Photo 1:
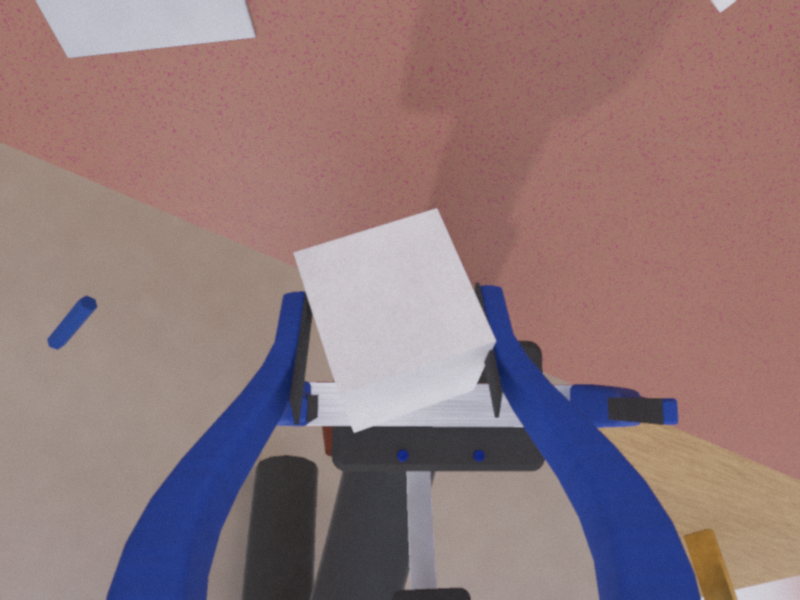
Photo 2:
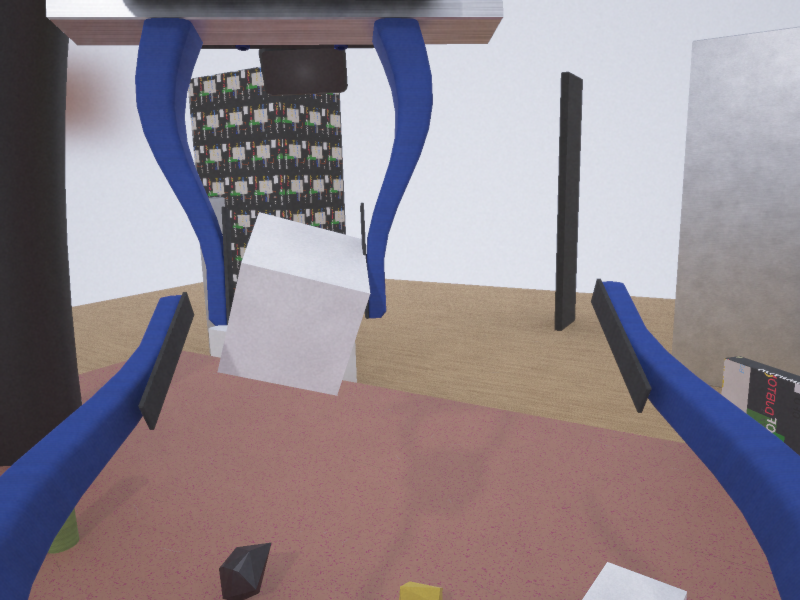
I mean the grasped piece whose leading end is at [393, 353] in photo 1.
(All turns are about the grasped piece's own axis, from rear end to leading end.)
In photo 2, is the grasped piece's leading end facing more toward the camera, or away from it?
Toward

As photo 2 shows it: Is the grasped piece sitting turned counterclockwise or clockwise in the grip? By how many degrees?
Clockwise, 18 degrees

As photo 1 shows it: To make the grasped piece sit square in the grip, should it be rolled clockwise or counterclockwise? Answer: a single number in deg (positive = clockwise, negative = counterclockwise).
18

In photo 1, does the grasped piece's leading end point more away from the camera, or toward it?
Away
